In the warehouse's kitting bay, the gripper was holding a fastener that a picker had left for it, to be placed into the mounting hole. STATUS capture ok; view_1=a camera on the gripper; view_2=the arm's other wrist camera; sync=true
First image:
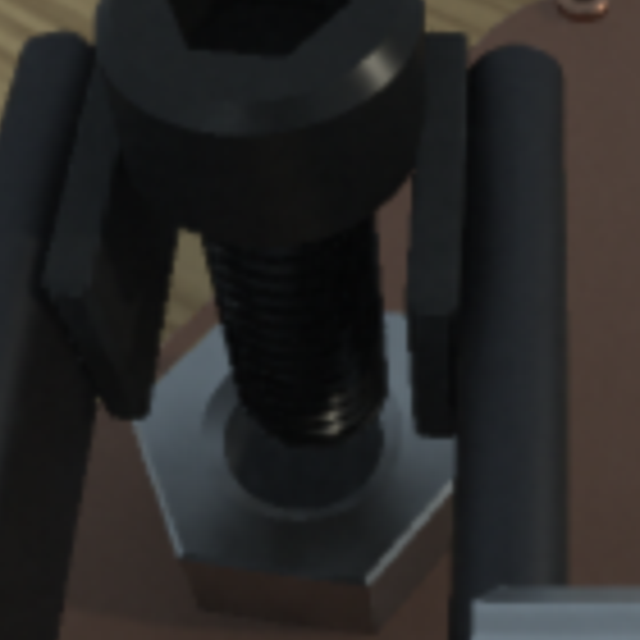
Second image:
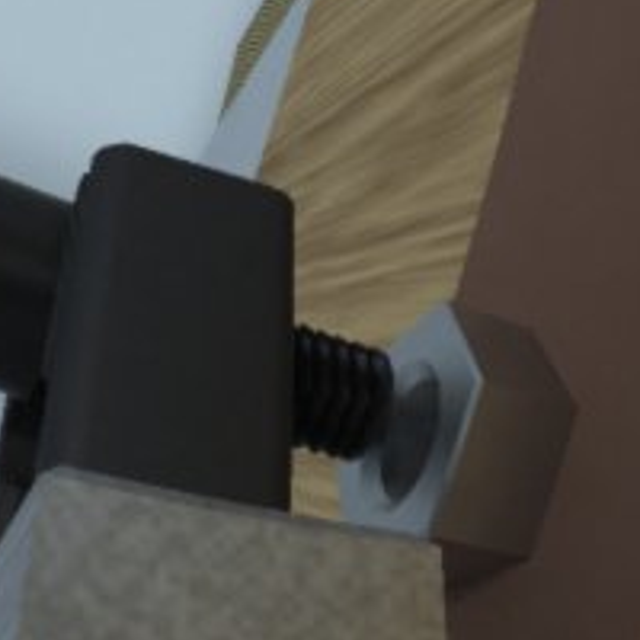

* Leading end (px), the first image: (313, 388)
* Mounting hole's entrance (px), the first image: (301, 429)
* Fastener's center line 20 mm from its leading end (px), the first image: (284, 199)
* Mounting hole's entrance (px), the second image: (398, 435)
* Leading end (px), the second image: (366, 407)
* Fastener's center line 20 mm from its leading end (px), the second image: (134, 331)
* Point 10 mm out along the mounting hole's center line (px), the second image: (288, 403)
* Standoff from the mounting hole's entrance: 0.36 cm
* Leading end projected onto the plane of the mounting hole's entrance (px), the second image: (404, 418)
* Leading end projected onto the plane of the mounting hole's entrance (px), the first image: (317, 415)
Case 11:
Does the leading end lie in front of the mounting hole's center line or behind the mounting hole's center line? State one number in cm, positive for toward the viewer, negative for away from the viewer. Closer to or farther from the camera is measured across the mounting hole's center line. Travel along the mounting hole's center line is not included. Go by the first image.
-0.09
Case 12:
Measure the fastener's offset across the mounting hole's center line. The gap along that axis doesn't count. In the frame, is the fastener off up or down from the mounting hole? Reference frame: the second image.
up
